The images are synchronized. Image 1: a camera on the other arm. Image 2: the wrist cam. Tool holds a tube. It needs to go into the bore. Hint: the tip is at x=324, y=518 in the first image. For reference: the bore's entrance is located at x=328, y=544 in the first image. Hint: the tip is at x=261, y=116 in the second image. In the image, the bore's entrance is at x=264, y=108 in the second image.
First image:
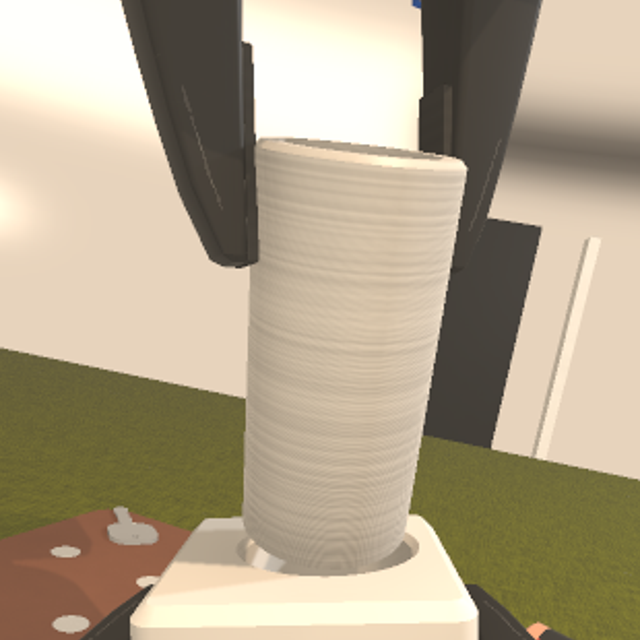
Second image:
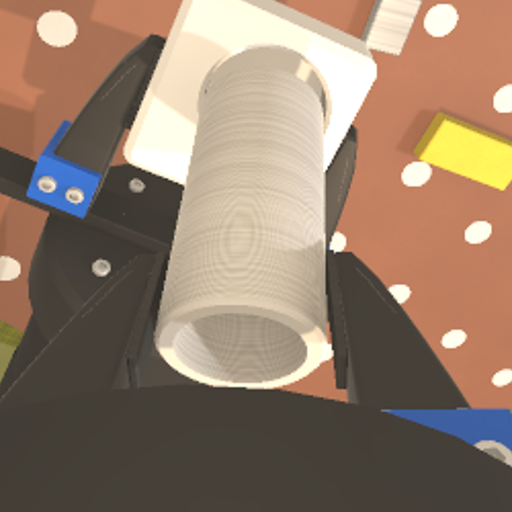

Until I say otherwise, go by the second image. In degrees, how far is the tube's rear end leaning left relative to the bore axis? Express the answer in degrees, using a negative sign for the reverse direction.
1.0
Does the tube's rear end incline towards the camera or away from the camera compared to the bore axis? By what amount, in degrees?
Away, 19.2°
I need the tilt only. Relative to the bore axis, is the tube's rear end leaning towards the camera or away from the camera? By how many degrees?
Away, 19.2°
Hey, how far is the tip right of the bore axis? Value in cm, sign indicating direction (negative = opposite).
-0.1
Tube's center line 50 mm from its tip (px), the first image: x=353, y=228
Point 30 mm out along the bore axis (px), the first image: x=326, y=377
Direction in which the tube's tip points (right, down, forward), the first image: [-0.10, 0.88, 0.47]
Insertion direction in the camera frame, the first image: [0.01, 0.99, 0.17]
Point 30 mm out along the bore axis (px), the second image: x=261, y=161
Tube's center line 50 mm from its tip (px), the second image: x=245, y=297
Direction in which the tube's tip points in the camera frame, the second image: [0.03, -0.66, 0.75]
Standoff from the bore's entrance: 0.5 cm
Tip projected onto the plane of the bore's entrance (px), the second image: x=262, y=108
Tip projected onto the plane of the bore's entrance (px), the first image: x=325, y=544
